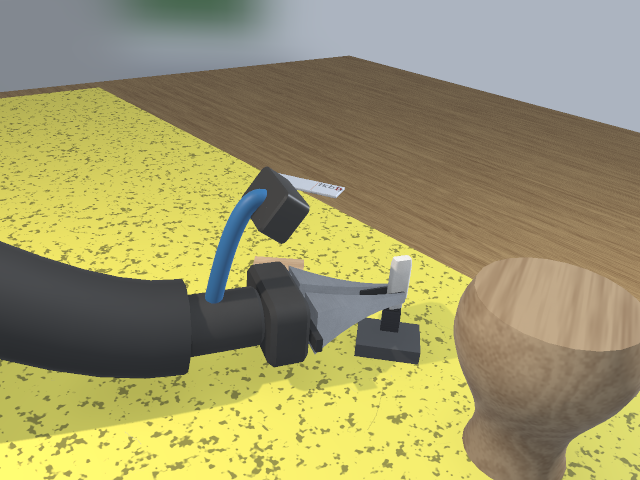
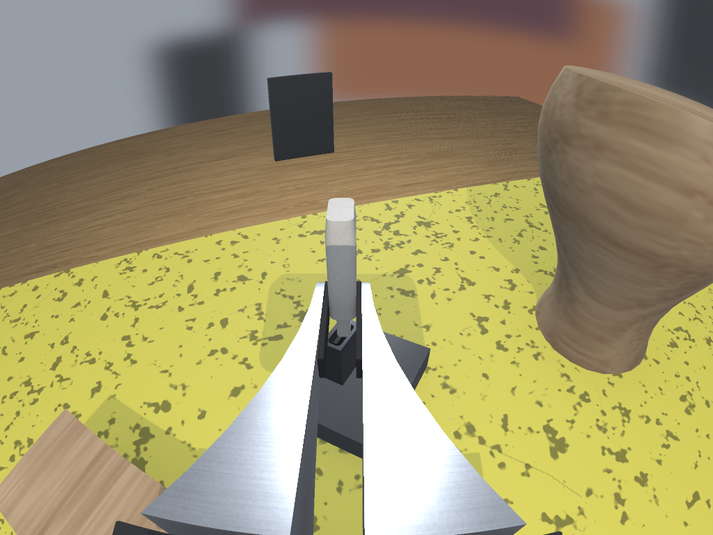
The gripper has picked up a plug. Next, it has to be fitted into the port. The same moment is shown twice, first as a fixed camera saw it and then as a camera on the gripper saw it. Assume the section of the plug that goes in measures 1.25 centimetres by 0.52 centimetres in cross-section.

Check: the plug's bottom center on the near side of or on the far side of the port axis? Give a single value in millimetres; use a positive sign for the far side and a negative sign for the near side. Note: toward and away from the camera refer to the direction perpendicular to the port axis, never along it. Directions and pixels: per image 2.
2
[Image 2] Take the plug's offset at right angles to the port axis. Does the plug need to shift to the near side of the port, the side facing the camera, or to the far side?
near
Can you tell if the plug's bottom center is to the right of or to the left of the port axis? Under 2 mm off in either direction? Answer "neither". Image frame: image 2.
neither
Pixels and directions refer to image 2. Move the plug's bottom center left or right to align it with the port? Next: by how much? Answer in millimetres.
Left, 1 mm
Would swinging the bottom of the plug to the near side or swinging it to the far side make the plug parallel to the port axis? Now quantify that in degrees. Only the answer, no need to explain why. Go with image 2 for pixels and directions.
0 degrees
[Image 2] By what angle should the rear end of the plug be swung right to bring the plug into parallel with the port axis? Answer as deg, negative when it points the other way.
0
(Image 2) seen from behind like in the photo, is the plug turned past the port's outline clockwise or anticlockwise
anticlockwise
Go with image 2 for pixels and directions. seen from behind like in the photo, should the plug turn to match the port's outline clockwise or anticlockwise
clockwise
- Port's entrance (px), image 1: (391, 309)
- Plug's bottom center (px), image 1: (394, 307)
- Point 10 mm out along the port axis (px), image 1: (393, 299)
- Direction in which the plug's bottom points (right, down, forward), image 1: [-0.07, 0.88, 0.46]
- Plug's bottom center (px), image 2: (344, 325)
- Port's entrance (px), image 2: (341, 333)
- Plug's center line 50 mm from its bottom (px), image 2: (340, 212)
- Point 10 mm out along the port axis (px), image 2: (340, 315)
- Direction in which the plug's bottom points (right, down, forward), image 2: [0.00, 0.81, 0.59]
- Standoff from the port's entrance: 2 mm
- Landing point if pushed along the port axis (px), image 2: (344, 329)
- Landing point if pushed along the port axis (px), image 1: (394, 309)
